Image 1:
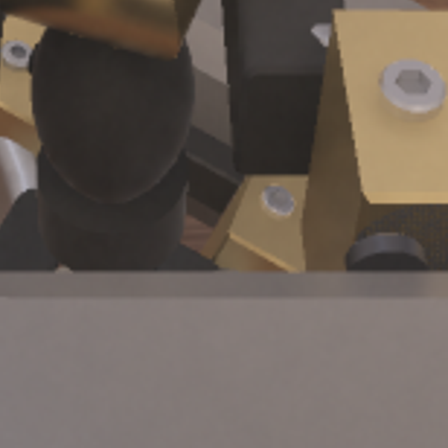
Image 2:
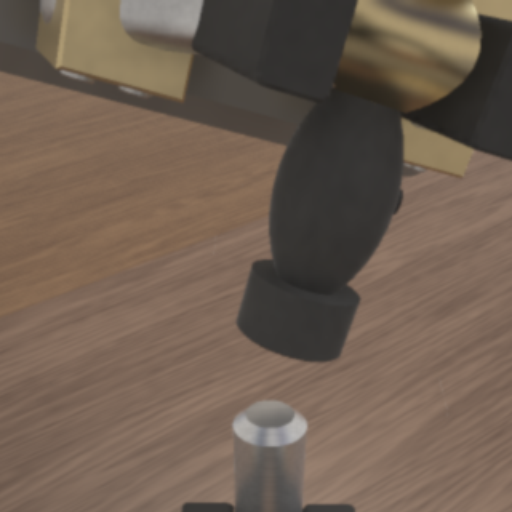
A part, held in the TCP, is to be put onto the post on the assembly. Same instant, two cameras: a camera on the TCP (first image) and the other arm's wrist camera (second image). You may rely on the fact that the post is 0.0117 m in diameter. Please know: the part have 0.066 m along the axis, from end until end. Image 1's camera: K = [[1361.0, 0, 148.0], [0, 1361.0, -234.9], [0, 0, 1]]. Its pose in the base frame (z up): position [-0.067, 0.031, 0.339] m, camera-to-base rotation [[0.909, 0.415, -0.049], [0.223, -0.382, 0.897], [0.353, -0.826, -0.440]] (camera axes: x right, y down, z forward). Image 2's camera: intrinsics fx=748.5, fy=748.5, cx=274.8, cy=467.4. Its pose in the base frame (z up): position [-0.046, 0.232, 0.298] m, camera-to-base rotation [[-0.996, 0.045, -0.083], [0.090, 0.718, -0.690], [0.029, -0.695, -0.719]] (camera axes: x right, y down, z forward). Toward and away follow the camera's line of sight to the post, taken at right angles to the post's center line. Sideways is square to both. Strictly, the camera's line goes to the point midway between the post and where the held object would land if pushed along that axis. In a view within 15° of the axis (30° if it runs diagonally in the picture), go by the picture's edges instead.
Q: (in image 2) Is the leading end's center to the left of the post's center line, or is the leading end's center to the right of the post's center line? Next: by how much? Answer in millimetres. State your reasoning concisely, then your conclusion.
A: Leading end at [288, 337], post at [270, 414]
Gap along the axis ≈ 13.7 mm
Pushed straight on, it lands at [286, 415]
Its miss has a component of 16.0 px to the right
Scale that way ≈ 6.4 px/mm
Offset = 16.0 / 6.4 = 2.5 mm
Answer: 2.5 mm right
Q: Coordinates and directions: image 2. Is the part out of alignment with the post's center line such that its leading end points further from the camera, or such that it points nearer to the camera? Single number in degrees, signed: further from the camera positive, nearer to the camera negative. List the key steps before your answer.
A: If it were straight, the part would be seen about 61° from end-on
It's seen about 70° from end-on
Its rear end leans 70 - 61 = 9° further from the camera, so its leading end points nearer to the camera
Answer: -9
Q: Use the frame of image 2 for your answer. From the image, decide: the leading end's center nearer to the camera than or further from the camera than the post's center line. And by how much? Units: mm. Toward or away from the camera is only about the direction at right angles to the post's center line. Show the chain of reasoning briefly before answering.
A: Image 2: leading end at [288, 337], post at [270, 414]
Image 1: leading end at [111, 215], post at [92, 300]
Let g be the gap along the axis, d the offset away from image 2's camera, and s the offset to the right in image 2
s ≈ 2.5 mm
In image 2 it looks 11.1 mm out along the axis: 0.82 g + 0.57 d - 0.01 s = 11.1
In image 1 it looks 8.4 mm out along the axis: 0.59 g - 0.81 d - 0.01 s = 8.4
Solving: g = 13.8 mm, d = -0.3 mm
Answer: 0.3 mm nearer
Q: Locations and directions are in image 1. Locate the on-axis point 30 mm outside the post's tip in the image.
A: [181, 136]
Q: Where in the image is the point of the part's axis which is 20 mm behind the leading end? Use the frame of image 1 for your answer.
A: [113, 95]
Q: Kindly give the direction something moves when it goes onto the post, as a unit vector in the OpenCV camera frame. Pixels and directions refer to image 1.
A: [-0.32, 0.77, 0.55]
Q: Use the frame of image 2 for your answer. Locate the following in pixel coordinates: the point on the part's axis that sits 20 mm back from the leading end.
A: [333, 199]
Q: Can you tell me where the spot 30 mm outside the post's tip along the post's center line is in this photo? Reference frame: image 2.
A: [273, 225]
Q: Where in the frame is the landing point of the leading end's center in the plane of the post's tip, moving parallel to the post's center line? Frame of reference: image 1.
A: [74, 286]
